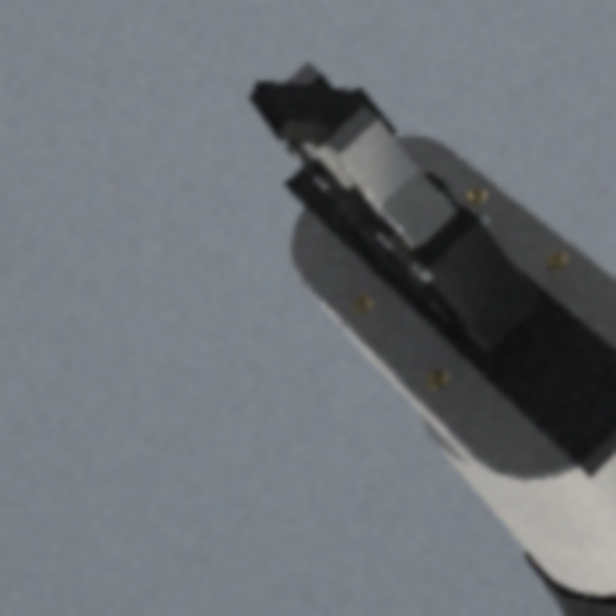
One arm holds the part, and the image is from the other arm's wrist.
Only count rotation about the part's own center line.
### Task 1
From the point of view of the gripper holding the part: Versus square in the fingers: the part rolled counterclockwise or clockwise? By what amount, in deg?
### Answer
Counterclockwise, 10°
